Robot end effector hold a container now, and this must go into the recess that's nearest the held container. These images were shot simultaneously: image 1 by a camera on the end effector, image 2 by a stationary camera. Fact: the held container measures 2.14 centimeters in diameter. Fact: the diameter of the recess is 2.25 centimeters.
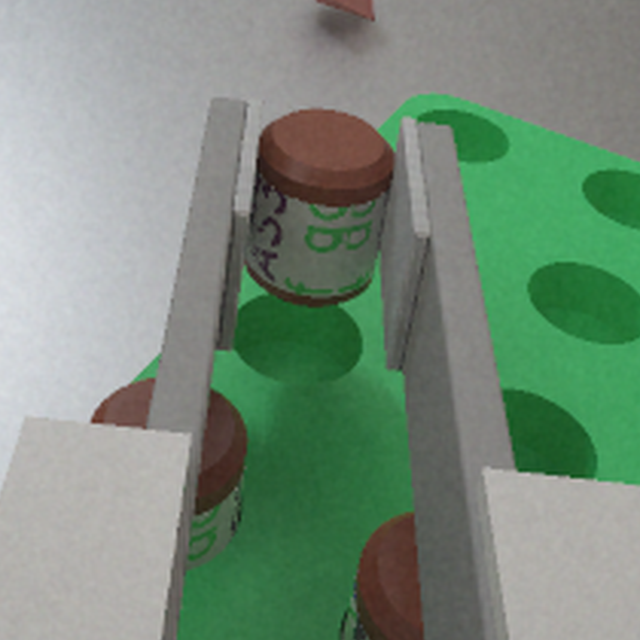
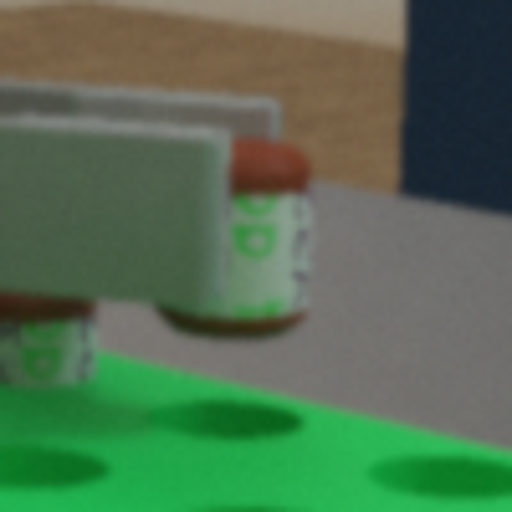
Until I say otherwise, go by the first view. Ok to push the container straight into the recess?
Yes. It's lined up and straight, so slide it straight in.
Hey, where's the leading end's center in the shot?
(307, 271)
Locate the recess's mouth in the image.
(296, 335)
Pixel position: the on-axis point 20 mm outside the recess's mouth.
(312, 238)
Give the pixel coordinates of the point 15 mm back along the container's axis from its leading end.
(319, 194)
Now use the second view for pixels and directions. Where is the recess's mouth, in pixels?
(225, 419)
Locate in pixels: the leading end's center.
(229, 326)
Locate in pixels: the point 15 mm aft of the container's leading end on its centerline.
(232, 221)
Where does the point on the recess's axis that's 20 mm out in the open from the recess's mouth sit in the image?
(230, 280)
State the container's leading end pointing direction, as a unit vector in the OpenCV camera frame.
[-0.01, 0.98, 0.19]
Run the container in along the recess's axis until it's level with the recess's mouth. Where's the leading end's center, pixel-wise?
(226, 419)
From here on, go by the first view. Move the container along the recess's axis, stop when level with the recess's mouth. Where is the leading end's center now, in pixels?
(296, 335)
